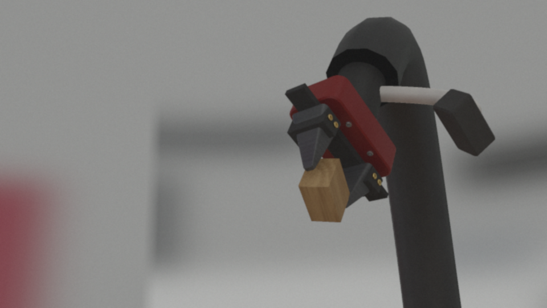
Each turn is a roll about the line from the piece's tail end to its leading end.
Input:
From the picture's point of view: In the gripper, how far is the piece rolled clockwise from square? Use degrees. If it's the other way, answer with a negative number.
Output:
18.0
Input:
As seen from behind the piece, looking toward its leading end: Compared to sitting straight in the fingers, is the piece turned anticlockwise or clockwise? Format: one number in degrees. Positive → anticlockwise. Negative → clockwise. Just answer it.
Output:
18.0
